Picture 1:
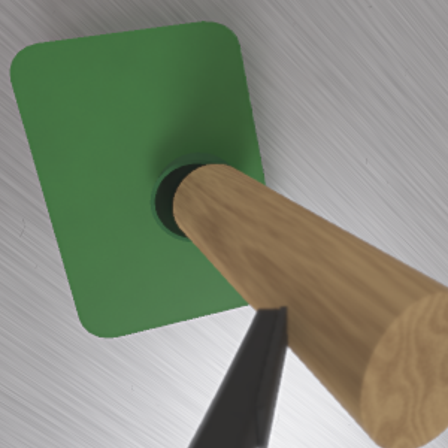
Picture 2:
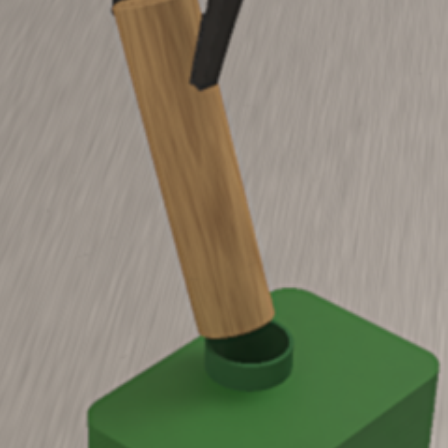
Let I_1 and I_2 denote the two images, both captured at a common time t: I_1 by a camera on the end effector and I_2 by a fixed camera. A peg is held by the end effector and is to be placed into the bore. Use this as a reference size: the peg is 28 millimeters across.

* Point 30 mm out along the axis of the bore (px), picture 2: [251, 268]
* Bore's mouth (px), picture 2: [249, 340]
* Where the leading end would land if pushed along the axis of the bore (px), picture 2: [235, 333]
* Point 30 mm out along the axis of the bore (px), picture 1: [188, 233]
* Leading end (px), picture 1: [213, 202]
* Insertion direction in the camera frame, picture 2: [-0.02, 0.75, 0.66]
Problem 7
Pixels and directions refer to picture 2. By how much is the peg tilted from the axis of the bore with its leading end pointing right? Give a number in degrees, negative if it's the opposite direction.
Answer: 15
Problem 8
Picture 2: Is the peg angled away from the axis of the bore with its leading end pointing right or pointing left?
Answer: Right
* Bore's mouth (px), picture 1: [196, 201]
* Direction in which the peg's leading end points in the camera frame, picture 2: [0.24, 0.87, 0.43]
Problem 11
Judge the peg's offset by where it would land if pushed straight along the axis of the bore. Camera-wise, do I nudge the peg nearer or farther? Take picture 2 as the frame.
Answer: nearer
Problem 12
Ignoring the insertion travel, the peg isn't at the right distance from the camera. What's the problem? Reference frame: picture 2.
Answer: It's too far from the camera.
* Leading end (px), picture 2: [235, 321]
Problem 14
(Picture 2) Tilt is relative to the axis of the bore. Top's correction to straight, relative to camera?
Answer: 15° toward the camera.
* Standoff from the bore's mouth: 5.2 mm
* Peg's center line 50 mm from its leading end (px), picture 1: [271, 247]
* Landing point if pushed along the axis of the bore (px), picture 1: [214, 197]
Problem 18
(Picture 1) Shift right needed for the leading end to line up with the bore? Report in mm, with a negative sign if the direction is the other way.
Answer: -5.8
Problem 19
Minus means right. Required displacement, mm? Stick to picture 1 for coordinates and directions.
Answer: 5.8 mm
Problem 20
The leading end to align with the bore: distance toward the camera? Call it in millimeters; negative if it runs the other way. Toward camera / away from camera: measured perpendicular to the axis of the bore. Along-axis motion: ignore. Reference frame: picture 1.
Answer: -2.6
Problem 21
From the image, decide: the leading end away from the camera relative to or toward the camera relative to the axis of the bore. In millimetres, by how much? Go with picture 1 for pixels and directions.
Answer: Toward, 2.6 mm
